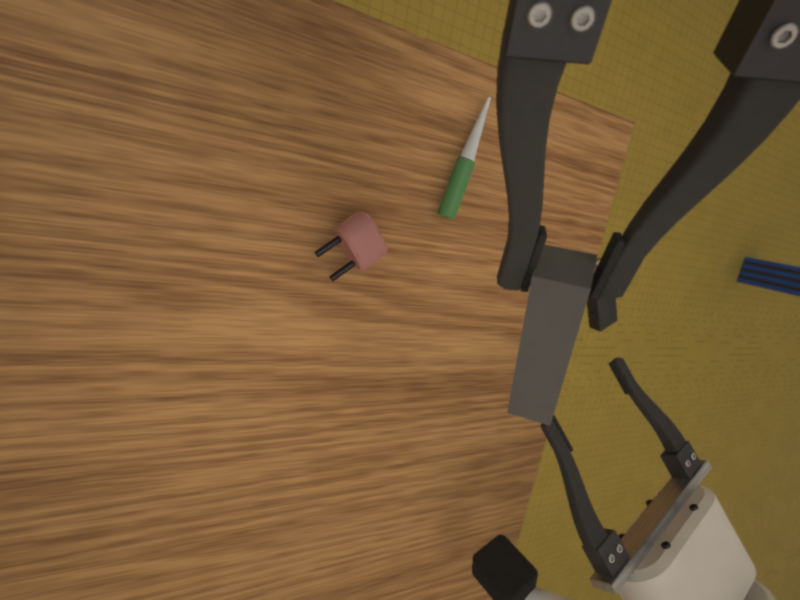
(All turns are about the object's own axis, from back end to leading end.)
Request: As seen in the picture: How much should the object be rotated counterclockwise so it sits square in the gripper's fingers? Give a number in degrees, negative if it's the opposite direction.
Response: 18
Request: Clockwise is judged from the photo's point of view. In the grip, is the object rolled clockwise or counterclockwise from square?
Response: Clockwise
